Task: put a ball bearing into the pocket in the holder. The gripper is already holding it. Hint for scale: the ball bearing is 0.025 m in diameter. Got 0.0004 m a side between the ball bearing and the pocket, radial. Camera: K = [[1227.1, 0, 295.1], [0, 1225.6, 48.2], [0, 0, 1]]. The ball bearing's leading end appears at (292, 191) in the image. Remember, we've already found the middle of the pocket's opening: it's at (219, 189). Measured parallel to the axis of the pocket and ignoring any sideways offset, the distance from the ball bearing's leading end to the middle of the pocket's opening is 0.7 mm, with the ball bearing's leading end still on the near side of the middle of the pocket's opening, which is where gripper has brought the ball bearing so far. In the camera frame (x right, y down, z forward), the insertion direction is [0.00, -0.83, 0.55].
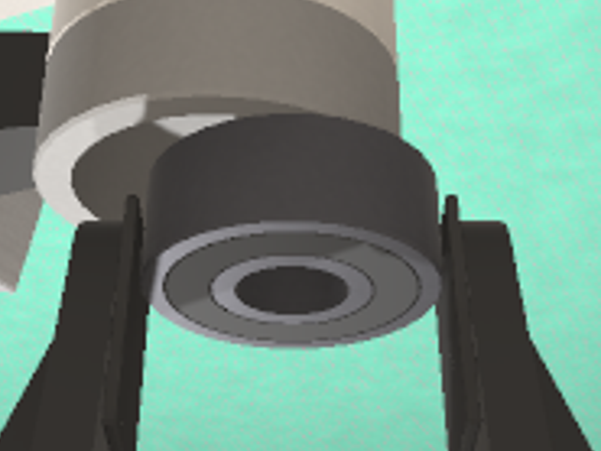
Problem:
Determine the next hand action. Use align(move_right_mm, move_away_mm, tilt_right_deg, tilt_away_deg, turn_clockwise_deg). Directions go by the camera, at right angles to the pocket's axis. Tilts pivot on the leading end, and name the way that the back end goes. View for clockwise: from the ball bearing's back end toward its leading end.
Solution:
align(-6.4, 1.2, 0, 2, 0)
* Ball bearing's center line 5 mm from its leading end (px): (292, 243)
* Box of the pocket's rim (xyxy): [71, 115, 366, 250]
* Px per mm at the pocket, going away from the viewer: 5.2
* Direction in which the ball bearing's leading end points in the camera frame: [0.00, -0.81, 0.59]
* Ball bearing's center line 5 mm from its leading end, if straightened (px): (292, 244)
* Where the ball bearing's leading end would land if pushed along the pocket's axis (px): (292, 184)
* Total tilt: 2 deg
